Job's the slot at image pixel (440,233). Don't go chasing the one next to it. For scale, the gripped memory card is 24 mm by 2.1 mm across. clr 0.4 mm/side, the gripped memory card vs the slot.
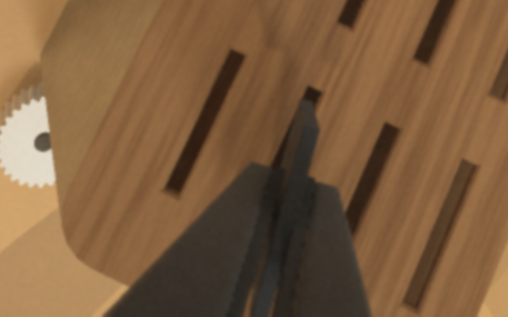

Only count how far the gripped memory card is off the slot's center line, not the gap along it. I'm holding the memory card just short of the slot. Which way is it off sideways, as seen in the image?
Left.
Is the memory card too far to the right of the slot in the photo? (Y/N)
N
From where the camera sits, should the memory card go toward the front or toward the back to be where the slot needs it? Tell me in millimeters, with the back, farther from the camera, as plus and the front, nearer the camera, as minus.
+17.5 mm
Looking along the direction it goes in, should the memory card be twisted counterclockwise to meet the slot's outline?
No.
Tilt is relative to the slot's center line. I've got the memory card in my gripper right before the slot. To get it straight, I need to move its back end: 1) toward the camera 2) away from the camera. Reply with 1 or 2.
2
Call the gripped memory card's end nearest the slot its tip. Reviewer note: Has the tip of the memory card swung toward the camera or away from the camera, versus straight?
The tip has swung 2° away from the camera.
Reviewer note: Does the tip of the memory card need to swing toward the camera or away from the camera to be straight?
The tip needs to swing 2° toward the camera.
